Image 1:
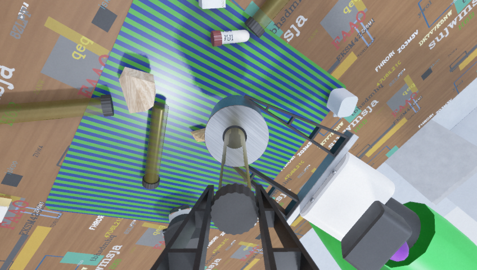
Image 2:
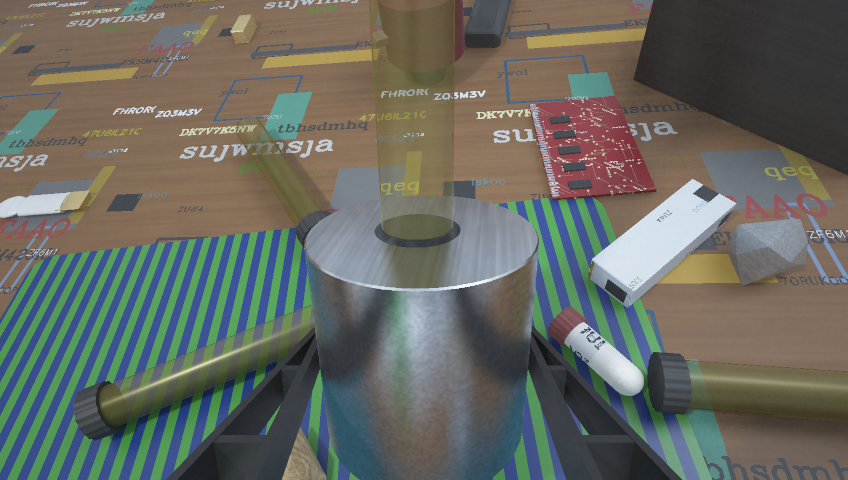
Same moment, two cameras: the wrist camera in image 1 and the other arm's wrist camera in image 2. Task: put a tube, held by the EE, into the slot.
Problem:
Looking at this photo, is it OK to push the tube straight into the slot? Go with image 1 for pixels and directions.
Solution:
Yes. It's lined up and straight, so slide it straight in.
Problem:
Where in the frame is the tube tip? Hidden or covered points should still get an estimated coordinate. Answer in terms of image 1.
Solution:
(234, 137)
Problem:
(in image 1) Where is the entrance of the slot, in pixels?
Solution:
(234, 137)
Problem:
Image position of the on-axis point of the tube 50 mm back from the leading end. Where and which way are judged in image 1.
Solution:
(234, 159)
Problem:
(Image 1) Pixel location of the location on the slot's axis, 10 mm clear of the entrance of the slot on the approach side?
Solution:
(234, 140)
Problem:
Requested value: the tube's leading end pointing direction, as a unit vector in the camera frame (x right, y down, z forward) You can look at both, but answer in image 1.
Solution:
[-0.01, -0.29, 0.96]
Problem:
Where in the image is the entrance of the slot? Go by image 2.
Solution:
(417, 229)
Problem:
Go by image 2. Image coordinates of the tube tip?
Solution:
(417, 228)
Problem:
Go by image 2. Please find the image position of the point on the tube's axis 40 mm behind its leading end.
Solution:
(413, 53)
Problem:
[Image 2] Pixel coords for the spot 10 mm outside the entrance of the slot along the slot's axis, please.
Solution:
(416, 190)
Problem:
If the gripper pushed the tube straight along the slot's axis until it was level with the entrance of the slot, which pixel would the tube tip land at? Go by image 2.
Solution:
(417, 229)
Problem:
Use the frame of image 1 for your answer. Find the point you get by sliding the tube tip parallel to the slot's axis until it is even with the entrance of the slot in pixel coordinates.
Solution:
(234, 137)
